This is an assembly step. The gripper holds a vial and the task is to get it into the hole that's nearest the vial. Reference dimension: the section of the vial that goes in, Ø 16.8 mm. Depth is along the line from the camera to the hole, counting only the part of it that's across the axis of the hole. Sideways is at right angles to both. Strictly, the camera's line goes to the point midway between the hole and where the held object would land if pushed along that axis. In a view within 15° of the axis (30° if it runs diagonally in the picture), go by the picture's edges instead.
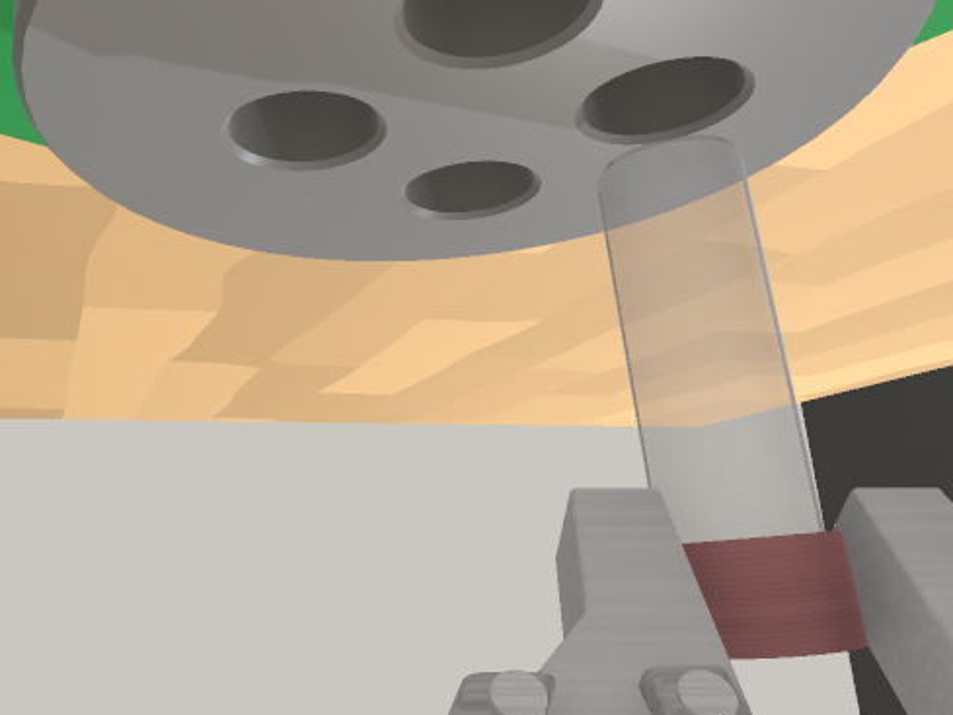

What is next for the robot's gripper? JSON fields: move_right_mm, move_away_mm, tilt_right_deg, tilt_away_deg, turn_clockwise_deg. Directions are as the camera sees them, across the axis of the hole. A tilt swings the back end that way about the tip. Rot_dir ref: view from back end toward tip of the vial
{"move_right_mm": 0.7, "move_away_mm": 0.0, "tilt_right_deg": -2, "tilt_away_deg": -1, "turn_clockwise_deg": 0}
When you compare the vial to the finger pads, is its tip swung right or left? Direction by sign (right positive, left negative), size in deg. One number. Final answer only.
-4.6
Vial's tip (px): [665, 164]
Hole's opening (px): [662, 104]
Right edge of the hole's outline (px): [746, 85]
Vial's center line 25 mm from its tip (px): [704, 362]
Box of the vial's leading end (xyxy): [602, 134, 731, 190]
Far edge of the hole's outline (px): [667, 137]
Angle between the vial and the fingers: 39.9 deg
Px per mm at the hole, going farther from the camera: 3.7
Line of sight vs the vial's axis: 67.9 deg
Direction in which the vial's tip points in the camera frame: [-0.08, -0.96, 0.26]
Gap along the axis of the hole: 8.0 mm
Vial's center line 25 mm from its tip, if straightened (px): [697, 362]
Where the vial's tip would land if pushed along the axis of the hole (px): [656, 106]
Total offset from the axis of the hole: 0.7 mm
